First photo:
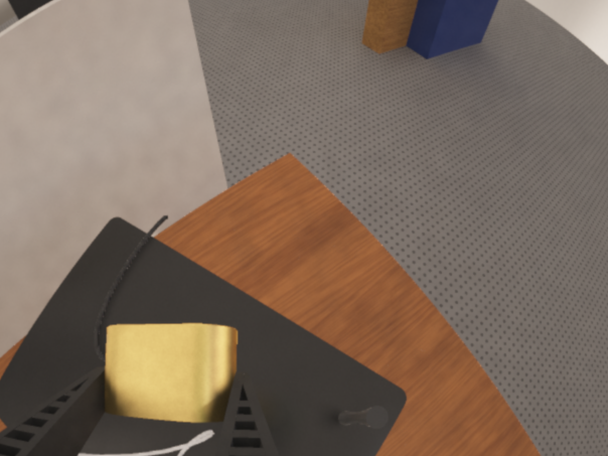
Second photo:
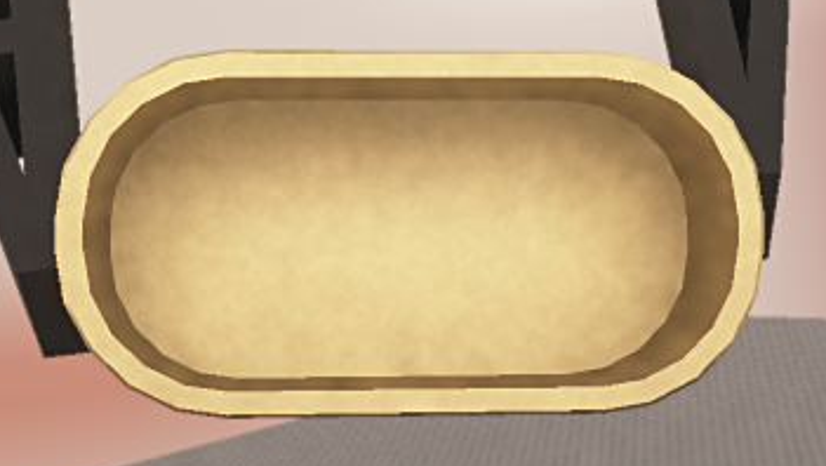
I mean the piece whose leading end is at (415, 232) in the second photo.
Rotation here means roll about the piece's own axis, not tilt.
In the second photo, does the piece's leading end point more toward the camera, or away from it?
toward
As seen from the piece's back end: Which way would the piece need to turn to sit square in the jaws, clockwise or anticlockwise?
clockwise
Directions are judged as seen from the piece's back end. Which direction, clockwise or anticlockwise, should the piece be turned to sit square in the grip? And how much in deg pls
clockwise, 7 deg
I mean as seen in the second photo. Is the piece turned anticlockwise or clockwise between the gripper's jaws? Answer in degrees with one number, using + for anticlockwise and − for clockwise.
-7
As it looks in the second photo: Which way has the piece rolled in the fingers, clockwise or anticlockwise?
clockwise
